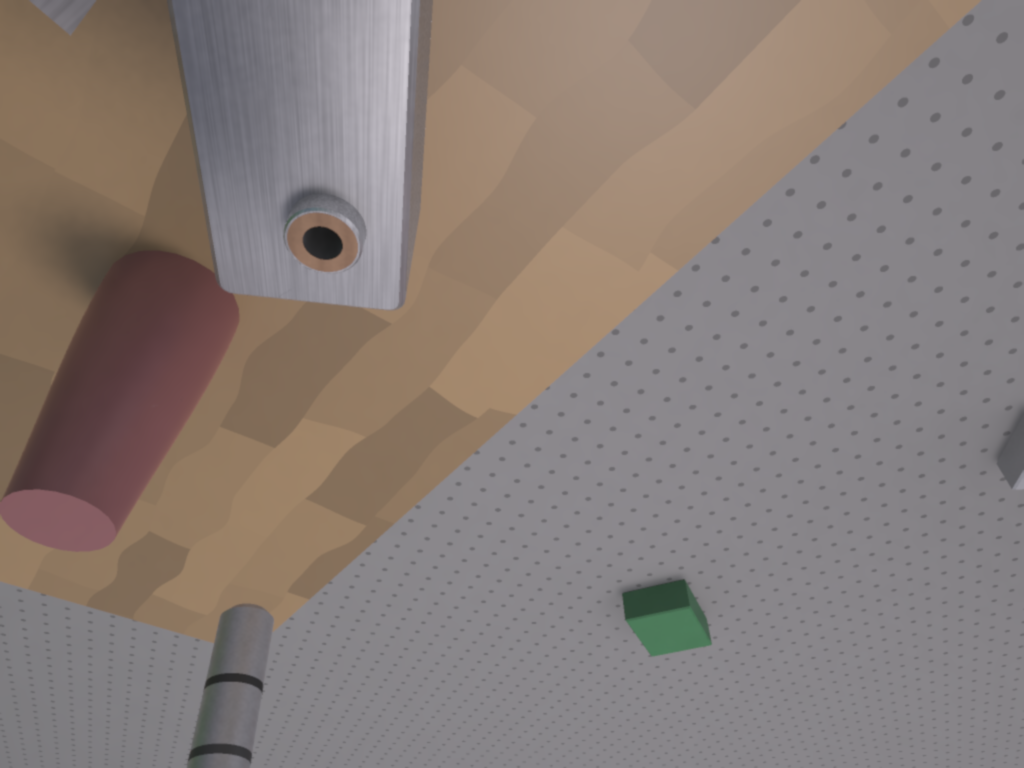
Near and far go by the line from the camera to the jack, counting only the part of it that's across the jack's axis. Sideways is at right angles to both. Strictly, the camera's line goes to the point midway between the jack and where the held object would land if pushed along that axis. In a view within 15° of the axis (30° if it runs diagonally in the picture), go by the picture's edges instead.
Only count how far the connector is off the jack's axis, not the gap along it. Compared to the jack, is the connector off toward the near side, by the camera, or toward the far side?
Toward the far side, 10.2 mm.
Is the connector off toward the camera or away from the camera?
away from the camera
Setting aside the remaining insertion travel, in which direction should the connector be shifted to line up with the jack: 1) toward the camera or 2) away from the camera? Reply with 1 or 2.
1
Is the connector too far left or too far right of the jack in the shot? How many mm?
Right, 4.8 mm
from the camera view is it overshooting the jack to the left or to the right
to the right
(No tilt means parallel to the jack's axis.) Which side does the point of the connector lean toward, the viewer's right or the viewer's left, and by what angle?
The viewer's left, 4°
